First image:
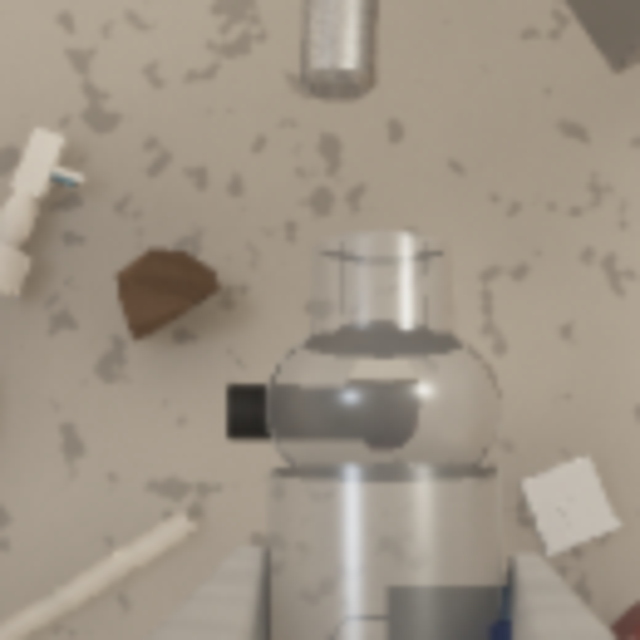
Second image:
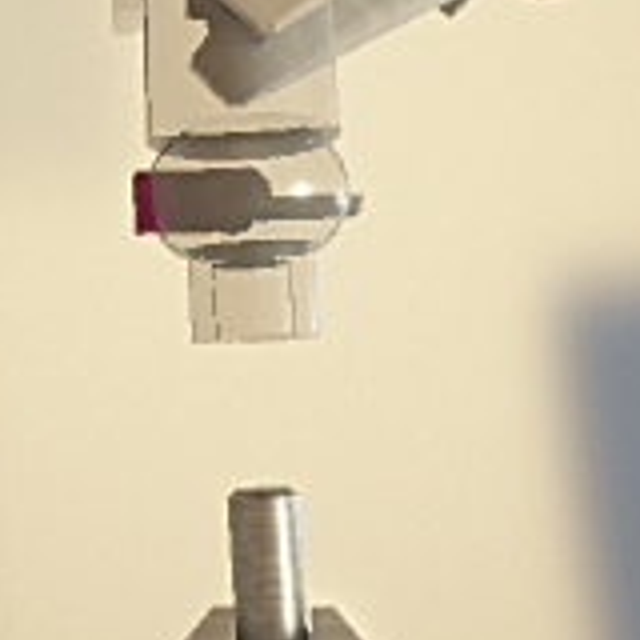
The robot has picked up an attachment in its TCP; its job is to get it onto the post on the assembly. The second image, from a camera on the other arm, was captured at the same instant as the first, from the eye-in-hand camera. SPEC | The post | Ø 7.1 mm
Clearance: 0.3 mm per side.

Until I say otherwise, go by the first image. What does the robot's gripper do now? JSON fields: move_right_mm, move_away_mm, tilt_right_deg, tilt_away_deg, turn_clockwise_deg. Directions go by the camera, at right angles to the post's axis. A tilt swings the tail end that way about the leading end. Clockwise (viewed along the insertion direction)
{"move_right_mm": -4.5, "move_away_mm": -0.2, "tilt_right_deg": -1, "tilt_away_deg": 0, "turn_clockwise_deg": 0}

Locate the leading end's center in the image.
(382, 247)

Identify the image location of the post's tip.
(337, 91)

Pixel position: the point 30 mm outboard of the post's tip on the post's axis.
(325, 418)

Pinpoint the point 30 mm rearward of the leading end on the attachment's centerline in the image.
(385, 590)

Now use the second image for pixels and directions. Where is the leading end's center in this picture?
(256, 340)

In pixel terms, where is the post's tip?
(261, 488)

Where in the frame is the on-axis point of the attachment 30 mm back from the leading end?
(238, 44)

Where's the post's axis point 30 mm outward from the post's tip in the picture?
(243, 195)

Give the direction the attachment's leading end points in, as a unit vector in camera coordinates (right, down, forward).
[0.06, 0.96, -0.26]

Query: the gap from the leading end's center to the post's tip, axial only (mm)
15 mm

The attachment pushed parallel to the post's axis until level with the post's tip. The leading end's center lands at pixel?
(265, 490)

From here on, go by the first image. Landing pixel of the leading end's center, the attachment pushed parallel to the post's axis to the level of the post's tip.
(386, 93)
